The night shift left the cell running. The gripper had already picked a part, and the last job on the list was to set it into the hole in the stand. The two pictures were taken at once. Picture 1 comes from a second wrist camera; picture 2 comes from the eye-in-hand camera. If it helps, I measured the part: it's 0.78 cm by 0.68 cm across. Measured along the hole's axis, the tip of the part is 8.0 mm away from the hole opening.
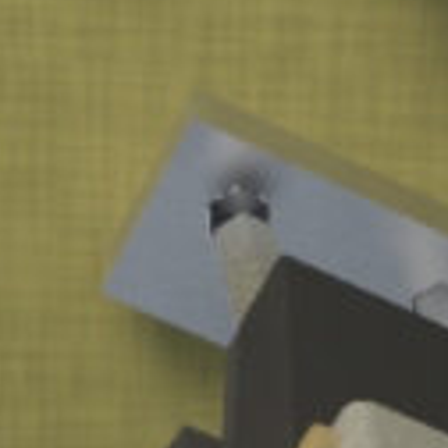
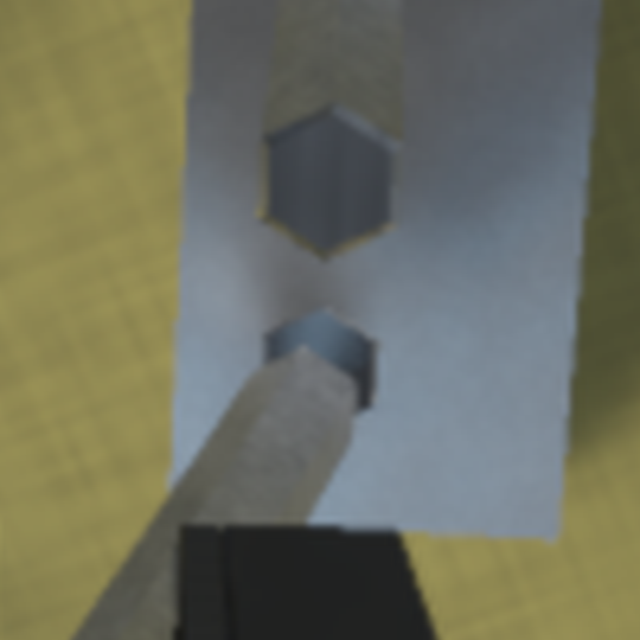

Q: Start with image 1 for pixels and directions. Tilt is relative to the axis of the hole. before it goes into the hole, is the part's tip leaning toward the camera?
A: no

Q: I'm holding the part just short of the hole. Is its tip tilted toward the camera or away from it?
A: Away from the camera.

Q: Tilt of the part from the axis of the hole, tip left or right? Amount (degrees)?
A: Left, 4.9 deg
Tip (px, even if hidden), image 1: (244,241)
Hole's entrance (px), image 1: (238,219)
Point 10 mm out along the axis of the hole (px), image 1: (239,254)
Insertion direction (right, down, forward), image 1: [-0.04, -0.42, 0.91]
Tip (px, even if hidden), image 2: (303,403)
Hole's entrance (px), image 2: (319,370)
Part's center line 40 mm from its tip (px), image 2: (182,603)
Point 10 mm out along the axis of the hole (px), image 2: (316,415)
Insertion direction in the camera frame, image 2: [0.03, -0.34, 0.94]
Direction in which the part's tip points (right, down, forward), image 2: [0.17, -0.31, 0.93]
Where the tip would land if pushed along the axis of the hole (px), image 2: (306,367)
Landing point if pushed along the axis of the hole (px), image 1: (243,214)

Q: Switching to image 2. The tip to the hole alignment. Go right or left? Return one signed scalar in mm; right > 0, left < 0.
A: +0.9

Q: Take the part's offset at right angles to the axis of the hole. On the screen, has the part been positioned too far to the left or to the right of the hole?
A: It has been positioned too far to the left.
